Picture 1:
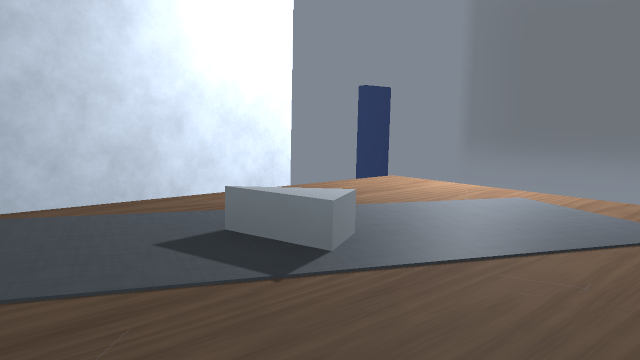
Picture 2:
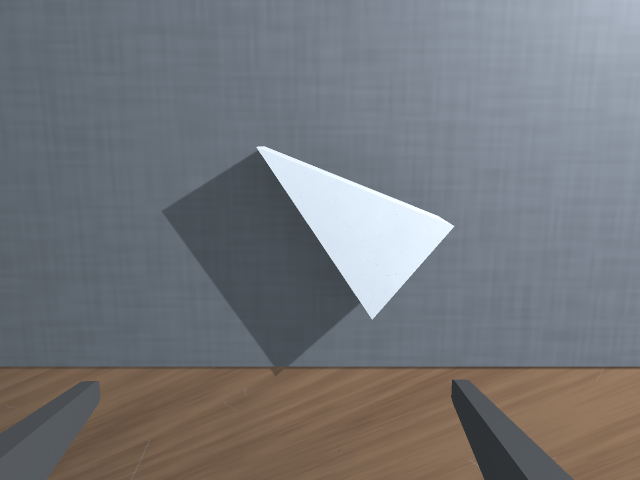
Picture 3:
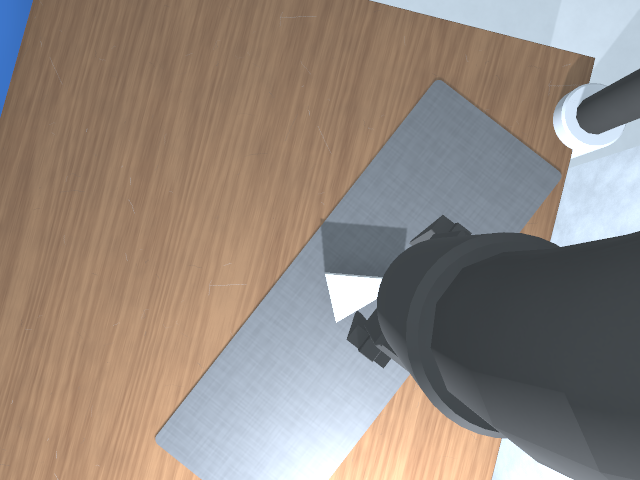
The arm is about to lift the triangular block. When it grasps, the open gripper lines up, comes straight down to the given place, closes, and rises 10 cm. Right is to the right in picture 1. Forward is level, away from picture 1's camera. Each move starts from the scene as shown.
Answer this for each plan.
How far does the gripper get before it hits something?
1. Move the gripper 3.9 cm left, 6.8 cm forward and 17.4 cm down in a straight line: All the way
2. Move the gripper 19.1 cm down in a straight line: About 14.8 cm
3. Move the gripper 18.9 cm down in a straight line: About 14.8 cm
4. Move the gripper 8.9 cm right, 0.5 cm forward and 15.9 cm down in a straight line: About 16.9 cm
